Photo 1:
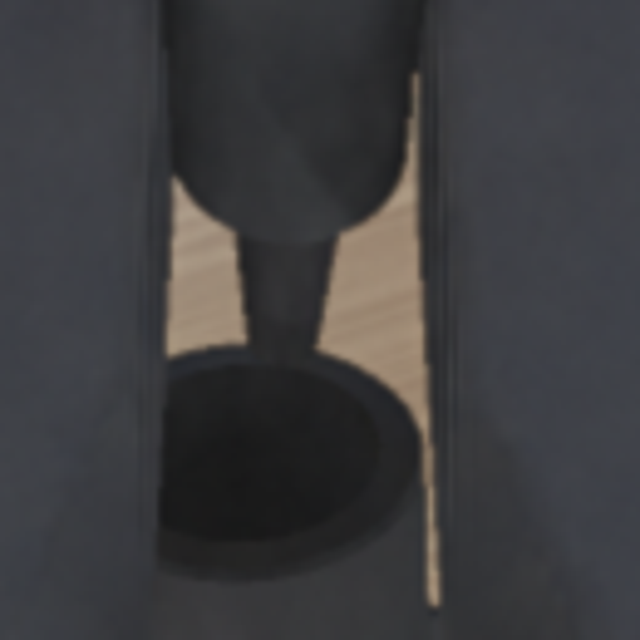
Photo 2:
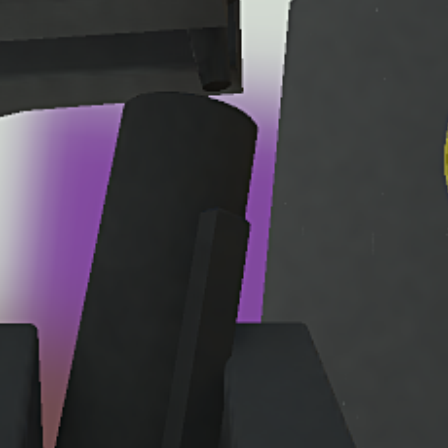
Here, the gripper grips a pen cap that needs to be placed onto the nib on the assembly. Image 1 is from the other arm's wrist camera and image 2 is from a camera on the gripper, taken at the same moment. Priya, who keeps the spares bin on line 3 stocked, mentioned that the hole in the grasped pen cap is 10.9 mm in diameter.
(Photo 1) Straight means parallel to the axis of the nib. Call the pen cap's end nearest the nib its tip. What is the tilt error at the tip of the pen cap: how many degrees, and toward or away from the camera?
18° away from the camera
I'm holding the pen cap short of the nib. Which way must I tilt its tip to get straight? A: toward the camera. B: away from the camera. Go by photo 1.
A
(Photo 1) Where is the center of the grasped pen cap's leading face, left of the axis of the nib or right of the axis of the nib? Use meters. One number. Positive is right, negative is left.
-0.0014
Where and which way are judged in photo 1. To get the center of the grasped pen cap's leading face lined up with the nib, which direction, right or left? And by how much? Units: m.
Right, 0.0014 m
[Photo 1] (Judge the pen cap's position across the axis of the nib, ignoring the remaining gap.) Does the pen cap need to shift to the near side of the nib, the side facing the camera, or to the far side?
far
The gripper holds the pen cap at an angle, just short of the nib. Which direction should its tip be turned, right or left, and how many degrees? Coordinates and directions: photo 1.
Right, 3 degrees
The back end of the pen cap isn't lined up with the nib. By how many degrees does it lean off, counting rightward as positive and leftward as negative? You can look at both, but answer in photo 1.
+3°
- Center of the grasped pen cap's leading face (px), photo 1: [244, 448]
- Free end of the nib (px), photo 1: [282, 334]
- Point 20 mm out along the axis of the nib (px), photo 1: [272, 638]
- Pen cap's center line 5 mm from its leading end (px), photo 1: [248, 558]
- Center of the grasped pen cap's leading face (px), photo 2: [190, 118]
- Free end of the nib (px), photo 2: [216, 86]
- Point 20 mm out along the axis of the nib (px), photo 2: [249, 271]
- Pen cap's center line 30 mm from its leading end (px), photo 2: [140, 404]
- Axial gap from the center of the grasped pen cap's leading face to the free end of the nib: 0.0025 m
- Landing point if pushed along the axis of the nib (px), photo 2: [187, 96]
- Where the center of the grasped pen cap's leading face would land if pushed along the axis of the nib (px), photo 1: [245, 407]
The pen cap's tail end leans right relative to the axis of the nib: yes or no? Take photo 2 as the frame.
No
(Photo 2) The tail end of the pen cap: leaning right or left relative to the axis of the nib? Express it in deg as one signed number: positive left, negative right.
18
